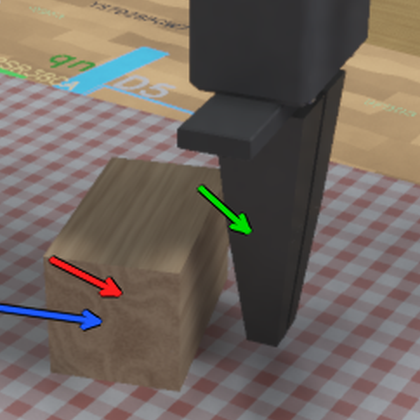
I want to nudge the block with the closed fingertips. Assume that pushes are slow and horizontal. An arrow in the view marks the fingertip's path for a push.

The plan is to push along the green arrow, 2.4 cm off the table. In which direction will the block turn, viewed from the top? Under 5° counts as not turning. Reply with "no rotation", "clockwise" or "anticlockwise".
clockwise
